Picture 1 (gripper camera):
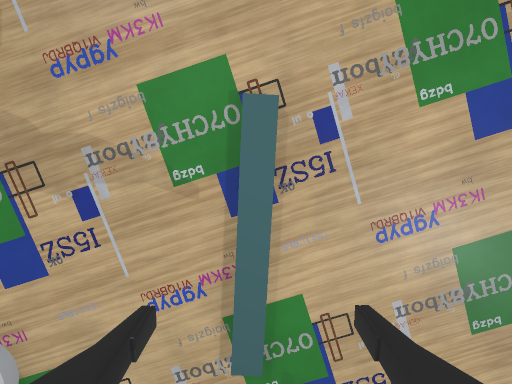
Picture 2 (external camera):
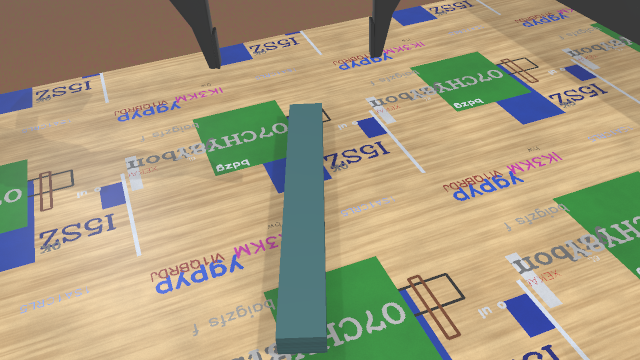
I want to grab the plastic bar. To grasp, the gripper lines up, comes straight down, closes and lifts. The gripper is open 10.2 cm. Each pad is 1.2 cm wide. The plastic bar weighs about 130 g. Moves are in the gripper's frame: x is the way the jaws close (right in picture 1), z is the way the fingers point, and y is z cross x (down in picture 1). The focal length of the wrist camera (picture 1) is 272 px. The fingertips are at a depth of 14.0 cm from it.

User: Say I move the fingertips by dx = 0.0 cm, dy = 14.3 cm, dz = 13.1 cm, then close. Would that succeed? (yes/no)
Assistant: yes
